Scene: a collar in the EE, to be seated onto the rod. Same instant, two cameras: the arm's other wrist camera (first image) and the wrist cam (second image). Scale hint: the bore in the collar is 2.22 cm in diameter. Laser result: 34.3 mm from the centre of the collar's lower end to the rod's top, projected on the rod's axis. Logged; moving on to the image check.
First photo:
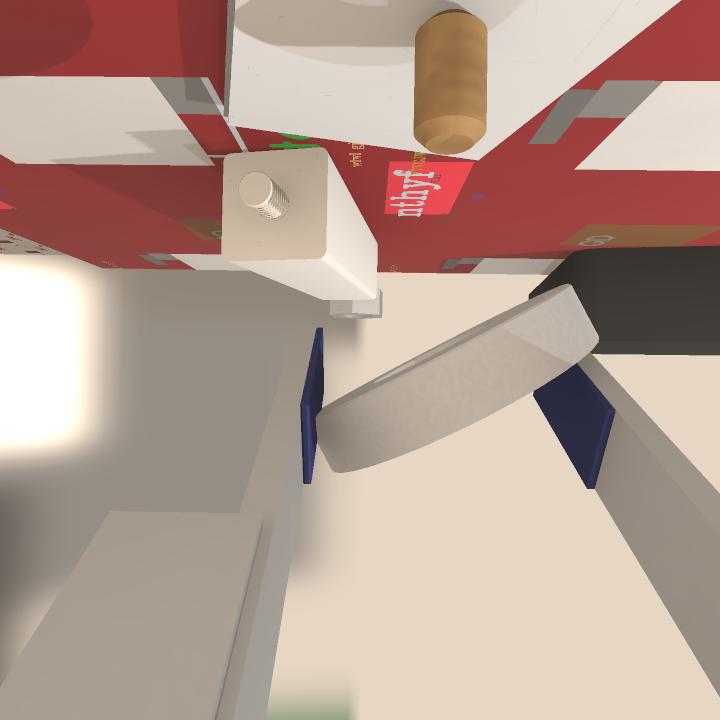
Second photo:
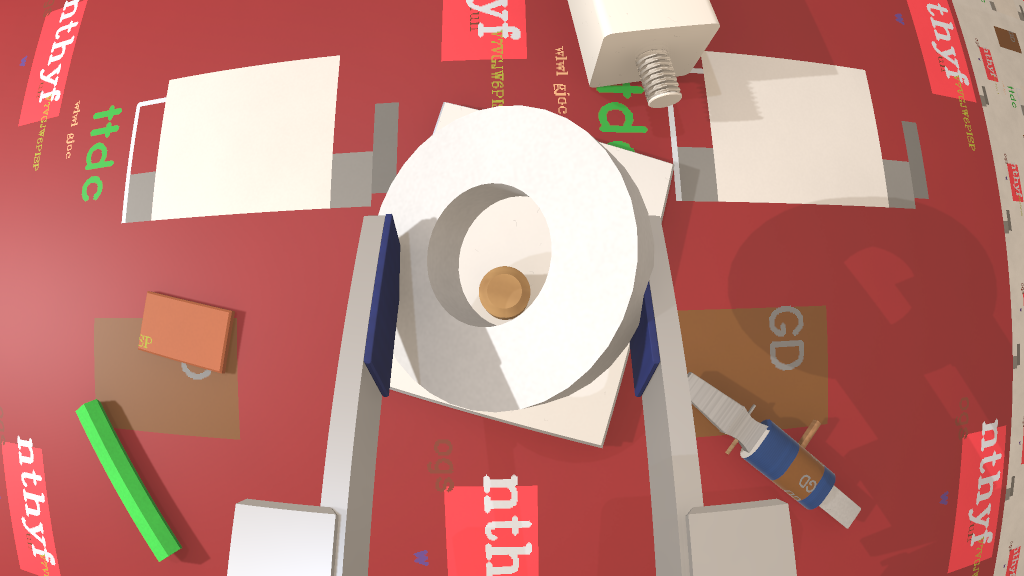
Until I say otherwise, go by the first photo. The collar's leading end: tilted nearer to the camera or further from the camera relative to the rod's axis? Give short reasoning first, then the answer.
If it were straight, the collar would be seen about 88° from end-on
It's seen about 92° from end-on
Its tail end leans 92 - 88 = 4° further from the camera, so its leading end points nearer to the camera
Final answer: Nearer
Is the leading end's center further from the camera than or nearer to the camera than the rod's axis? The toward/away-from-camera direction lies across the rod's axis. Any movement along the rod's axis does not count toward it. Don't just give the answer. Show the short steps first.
Leading end at [432, 352], rod at [449, 144]
Gap along the axis ≈ 34.3 mm
Pushed straight on, it lands at [435, 150]
Its miss has a component of 4.6 px further from the camera
Scale that way ≈ 2.55 px/mm
Offset = 4.6 / 2.55 = 1.8 mm
Final answer: Further
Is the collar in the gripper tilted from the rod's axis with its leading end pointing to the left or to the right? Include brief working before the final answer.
Leading end at [432, 352]
10 mm back along its center line: [459, 405]
If it were straight, that would be at [431, 411]
The difference has a component of 28.6 px to the right
At about 6.04 px/mm, that's 28.6 / 6.04 = 4.7 mm
Its tail end leans asin(4.7 / 10) = 28° that way, so its leading end points to the left
Final answer: Left
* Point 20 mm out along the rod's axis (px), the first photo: [447, 265]
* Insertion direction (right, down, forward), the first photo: [0.02, -1.00, 0.02]
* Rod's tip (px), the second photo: [504, 291]
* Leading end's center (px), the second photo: [514, 261]
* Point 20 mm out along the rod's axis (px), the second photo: [503, 282]
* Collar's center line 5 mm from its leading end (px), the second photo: [499, 257]
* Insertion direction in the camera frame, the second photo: [0.00, 0.09, 1.00]
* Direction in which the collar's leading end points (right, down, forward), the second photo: [0.48, 0.08, 0.87]
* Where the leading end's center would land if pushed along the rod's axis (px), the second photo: [513, 281]
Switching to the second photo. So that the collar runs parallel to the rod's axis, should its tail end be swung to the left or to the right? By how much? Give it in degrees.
Right, 29°
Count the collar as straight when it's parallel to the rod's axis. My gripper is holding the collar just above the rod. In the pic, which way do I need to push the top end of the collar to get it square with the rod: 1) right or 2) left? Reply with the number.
1
